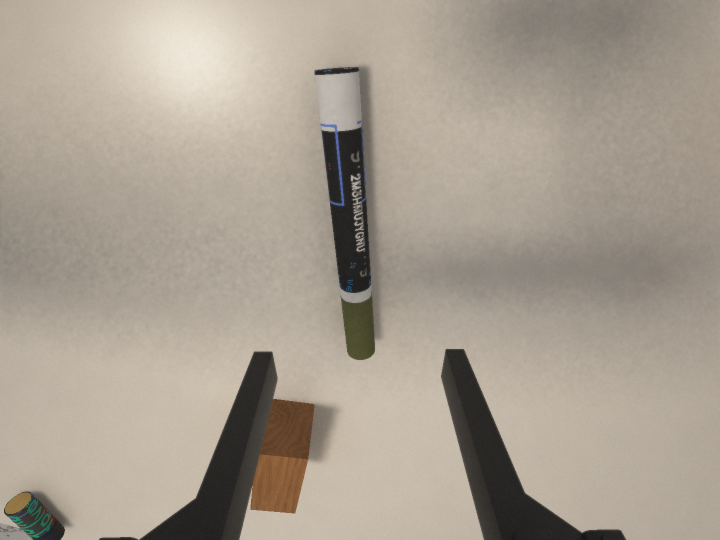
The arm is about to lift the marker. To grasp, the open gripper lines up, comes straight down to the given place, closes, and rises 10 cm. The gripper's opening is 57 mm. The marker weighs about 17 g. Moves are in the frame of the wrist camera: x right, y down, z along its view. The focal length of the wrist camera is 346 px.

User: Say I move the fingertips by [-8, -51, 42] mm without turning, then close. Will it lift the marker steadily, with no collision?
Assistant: Yes

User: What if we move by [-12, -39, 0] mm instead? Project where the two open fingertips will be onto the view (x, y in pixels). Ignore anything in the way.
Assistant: [241, 250] and [409, 248]

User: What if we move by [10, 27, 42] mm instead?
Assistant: [319, 399] and [442, 397]

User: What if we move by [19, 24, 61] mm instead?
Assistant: [341, 380] and [452, 378]

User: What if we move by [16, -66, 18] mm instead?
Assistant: [327, 185] and [472, 183]

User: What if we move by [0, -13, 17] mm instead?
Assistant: [286, 321] and [432, 319]

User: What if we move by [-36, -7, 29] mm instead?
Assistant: [206, 330] and [341, 329]

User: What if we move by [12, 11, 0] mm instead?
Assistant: [311, 397] and [479, 394]
